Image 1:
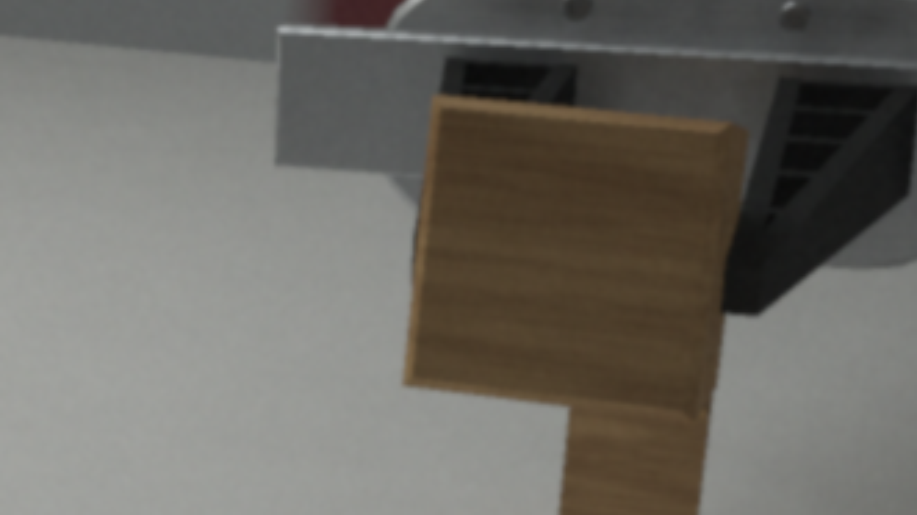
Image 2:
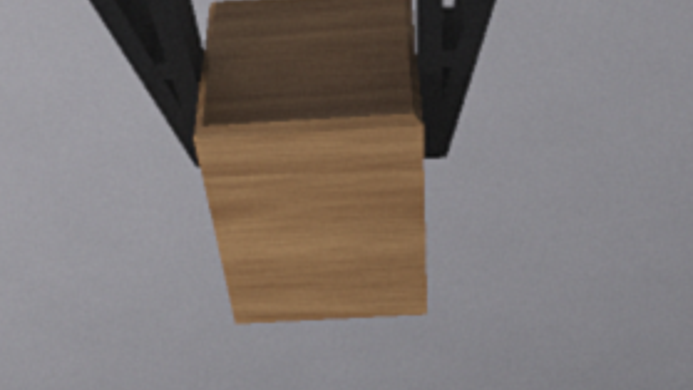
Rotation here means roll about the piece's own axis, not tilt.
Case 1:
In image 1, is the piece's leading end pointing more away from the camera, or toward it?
toward

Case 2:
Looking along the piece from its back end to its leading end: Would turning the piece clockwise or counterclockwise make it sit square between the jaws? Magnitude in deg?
clockwise, 2°

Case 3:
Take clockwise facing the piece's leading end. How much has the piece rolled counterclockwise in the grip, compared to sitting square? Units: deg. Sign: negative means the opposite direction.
-2
